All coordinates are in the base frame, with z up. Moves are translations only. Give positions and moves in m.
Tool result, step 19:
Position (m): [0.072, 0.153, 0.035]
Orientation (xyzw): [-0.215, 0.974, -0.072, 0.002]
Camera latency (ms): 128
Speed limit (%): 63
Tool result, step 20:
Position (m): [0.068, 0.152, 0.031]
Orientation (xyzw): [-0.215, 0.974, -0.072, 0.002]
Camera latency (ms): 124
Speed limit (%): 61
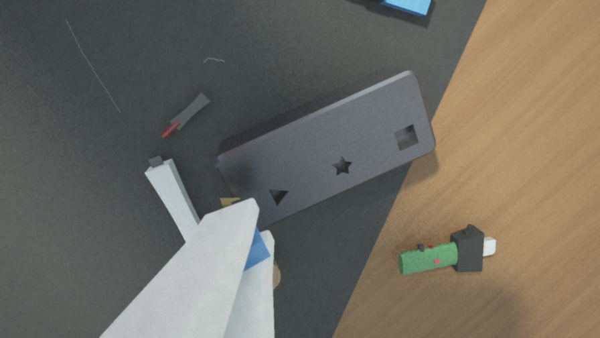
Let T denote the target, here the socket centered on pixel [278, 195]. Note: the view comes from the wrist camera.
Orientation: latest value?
[-0.215, 0.974, -0.072, 0.002]
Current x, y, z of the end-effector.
[0.068, 0.152, 0.031]
